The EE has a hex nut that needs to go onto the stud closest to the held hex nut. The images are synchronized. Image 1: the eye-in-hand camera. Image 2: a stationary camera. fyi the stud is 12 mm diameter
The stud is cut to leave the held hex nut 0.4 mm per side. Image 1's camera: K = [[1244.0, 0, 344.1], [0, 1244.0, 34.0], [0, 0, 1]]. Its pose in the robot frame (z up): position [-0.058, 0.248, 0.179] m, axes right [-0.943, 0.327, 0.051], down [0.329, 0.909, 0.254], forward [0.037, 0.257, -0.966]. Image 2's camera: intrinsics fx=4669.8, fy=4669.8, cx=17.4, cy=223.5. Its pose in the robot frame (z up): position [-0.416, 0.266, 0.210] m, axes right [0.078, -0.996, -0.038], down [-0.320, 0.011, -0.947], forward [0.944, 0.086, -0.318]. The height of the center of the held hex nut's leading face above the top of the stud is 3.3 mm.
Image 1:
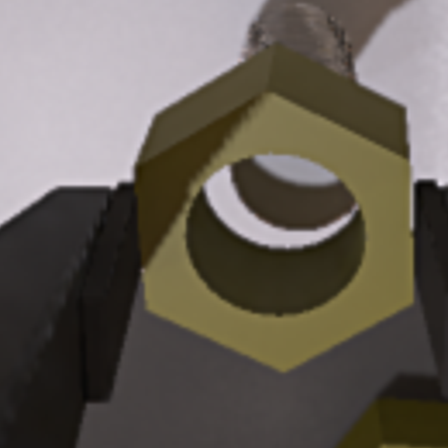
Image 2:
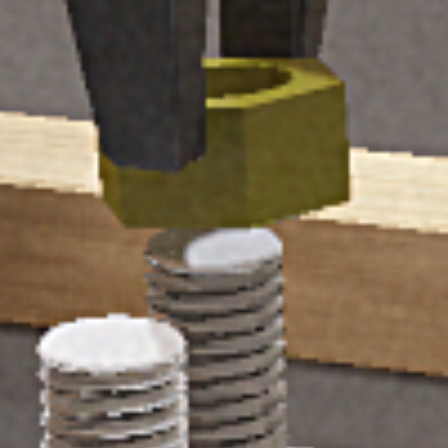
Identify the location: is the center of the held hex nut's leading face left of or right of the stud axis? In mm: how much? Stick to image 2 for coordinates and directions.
1.1 mm right
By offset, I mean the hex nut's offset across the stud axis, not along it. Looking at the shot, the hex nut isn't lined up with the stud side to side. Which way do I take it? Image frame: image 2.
Left
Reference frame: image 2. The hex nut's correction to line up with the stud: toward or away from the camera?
Toward
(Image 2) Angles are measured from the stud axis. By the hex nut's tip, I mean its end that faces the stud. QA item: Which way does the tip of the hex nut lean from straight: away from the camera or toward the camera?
The tip leans 5° toward the camera.
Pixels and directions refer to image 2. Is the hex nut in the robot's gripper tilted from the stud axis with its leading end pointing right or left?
right
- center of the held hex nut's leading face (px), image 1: [284, 174]
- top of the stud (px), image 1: [300, 167]
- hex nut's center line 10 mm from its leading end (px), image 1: [275, 235]
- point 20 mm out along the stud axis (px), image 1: [306, 277]
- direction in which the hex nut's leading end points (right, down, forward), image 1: [0.01, -0.32, 0.95]
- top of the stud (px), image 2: [212, 242]
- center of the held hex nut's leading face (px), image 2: [225, 201]
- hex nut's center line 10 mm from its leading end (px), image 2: [217, 84]
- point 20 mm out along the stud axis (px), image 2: [207, 12]
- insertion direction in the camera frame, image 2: [0.04, 0.95, 0.32]
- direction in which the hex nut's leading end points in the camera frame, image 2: [0.08, 0.97, 0.23]
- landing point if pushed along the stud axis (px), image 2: [226, 238]
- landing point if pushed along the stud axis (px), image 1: [284, 159]
